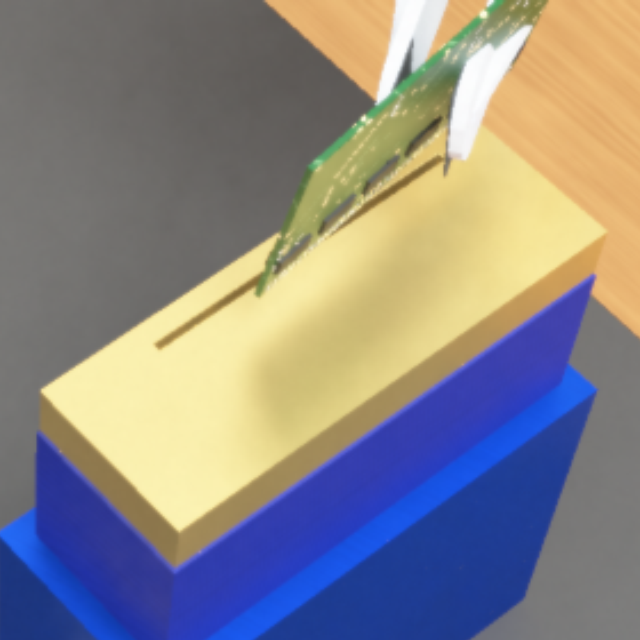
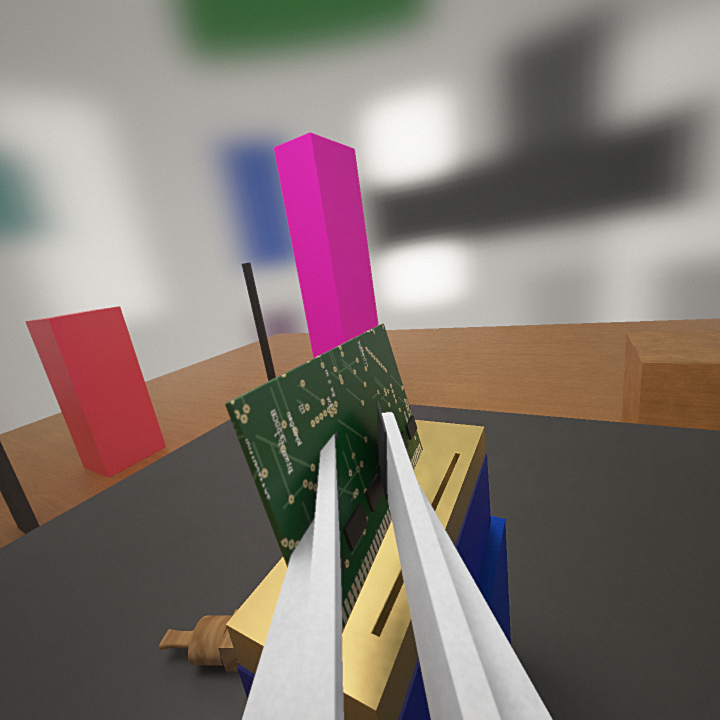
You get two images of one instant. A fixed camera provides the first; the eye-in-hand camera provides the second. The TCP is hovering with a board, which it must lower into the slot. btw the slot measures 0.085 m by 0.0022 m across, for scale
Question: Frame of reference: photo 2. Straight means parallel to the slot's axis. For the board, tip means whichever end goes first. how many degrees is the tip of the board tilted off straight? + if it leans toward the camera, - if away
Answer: +7°

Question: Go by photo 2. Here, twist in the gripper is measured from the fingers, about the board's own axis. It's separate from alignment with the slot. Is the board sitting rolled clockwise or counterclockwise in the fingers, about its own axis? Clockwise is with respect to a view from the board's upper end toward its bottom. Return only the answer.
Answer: Clockwise

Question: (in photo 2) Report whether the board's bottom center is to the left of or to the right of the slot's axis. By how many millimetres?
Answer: 12 mm left

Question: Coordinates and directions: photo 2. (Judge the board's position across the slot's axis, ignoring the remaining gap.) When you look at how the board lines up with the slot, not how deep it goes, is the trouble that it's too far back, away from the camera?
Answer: No

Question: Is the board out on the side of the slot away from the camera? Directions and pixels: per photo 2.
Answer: No

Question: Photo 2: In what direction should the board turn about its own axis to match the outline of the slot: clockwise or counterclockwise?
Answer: Clockwise

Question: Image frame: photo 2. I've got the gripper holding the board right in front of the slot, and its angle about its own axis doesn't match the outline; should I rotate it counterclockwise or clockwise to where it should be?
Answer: Rotate it 7° clockwise.

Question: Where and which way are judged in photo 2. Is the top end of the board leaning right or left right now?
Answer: Left

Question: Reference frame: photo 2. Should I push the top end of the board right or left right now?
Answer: Right
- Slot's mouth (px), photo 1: (302, 249)
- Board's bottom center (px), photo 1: (385, 179)
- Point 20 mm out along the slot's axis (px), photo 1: (312, 190)
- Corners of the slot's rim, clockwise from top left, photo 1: (158, 340), (434, 156), (440, 162), (164, 346)
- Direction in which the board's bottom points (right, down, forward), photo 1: [-0.09, 0.34, 0.94]
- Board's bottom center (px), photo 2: (390, 518)
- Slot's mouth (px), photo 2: (428, 517)
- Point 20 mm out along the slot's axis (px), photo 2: (422, 467)
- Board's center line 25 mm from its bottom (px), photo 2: (365, 441)
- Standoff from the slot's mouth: 14 mm
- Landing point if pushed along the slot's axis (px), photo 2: (396, 554)
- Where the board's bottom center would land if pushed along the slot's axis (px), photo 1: (377, 219)

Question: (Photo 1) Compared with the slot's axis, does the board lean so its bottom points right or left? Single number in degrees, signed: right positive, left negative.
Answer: -8

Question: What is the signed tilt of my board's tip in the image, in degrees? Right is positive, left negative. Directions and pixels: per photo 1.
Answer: -8°

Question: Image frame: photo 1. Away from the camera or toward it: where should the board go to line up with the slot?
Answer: Toward it
